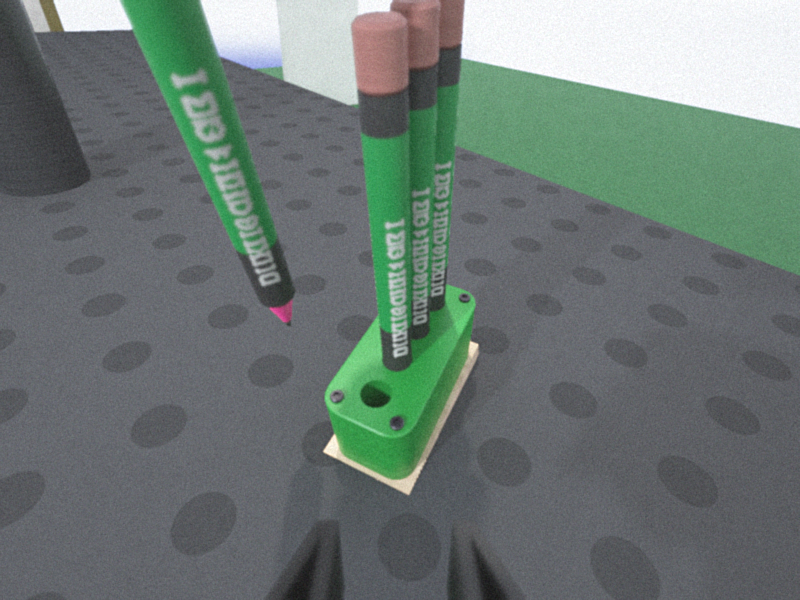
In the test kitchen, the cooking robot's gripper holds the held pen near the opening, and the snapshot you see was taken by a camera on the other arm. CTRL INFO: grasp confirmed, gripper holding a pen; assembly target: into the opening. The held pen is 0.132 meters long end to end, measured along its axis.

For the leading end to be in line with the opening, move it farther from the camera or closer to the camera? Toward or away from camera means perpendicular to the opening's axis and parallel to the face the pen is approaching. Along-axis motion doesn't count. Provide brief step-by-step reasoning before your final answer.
Leading end at (289, 325), opening at (376, 393)
Gap along the axis ≈ 23.5 mm
Pushed straight in, it lands at (302, 366)
Its miss has a component of 44.8 px farther from the camera
Scale that way ≈ 2.31 px/mm
Offset = 44.8 / 2.31 = 19.4 mm
So: closer
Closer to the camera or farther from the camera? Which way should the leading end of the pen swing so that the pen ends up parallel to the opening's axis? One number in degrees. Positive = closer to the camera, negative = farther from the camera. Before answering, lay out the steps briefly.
If it were straight, the pen would be seen about 43° from end-on
It's seen about 33° from end-on
Its tail end leans 43 - 33 = 10° closer to the camera, so its leading end points farther from the camera
So: 10
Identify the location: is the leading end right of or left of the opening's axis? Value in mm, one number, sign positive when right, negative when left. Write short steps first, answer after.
Leading end at (289, 325), opening at (376, 393)
Gap along the axis ≈ 23.5 mm
Pushed straight in, it lands at (302, 366)
Its miss has a component of 65.6 px left
Scale that way ≈ 2.81 px/mm
Offset = 65.6 / 2.81 = 23.3 mm
So: -23.3
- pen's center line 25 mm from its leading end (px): (272, 281)
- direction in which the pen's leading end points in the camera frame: [-0.01, 0.57, 0.82]
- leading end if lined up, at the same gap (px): (371, 352)
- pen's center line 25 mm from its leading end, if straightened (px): (271, 269)
